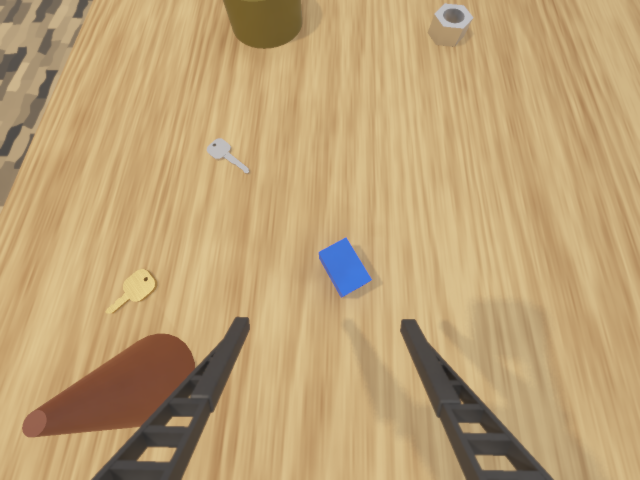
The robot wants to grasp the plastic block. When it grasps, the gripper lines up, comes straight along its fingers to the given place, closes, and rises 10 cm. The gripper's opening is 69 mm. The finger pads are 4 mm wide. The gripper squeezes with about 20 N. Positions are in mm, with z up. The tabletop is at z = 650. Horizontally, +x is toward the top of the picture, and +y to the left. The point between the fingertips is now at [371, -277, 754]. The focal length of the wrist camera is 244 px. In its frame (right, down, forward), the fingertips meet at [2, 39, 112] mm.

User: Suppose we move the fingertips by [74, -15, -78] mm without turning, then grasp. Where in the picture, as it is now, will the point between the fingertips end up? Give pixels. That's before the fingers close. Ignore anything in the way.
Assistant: [341, 227]

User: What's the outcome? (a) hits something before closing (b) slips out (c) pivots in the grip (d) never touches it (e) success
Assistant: d

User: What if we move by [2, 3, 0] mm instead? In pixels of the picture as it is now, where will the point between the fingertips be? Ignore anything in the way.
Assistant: [317, 319]

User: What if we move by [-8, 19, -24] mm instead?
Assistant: [290, 336]

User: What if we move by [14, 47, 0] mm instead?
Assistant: [227, 293]

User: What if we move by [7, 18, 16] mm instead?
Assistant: [279, 306]

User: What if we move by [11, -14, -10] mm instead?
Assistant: [351, 300]

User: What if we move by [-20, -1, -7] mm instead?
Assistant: [326, 369]

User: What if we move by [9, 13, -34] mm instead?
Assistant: [303, 305]

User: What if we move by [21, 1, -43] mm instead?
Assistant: [323, 287]
